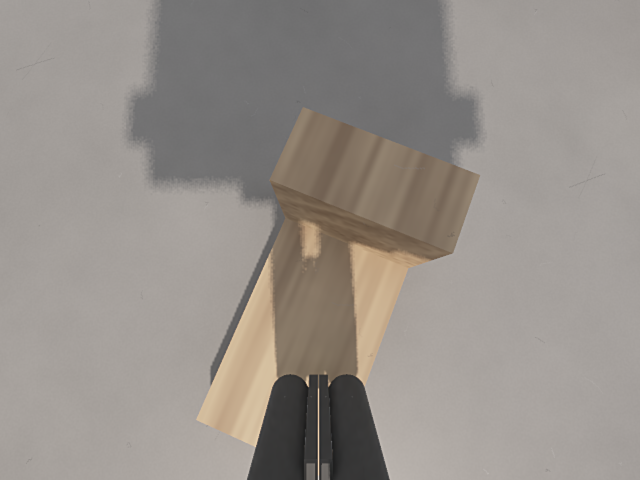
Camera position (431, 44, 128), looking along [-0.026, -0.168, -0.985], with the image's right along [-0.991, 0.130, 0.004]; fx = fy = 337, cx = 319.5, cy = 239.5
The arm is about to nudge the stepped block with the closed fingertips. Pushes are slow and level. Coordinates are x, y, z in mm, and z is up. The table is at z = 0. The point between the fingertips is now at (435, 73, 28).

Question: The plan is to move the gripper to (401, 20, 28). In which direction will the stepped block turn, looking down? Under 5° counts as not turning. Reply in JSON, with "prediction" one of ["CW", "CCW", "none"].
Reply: {"prediction": "CCW"}

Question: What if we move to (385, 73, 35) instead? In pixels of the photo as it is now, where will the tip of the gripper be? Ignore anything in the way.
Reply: (505, 387)

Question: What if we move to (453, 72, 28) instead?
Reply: (250, 412)

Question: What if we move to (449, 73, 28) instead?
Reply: (267, 412)

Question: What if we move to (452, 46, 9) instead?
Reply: (257, 311)

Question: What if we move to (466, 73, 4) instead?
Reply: (227, 397)

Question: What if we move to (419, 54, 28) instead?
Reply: (362, 330)

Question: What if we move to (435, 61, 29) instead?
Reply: (312, 361)
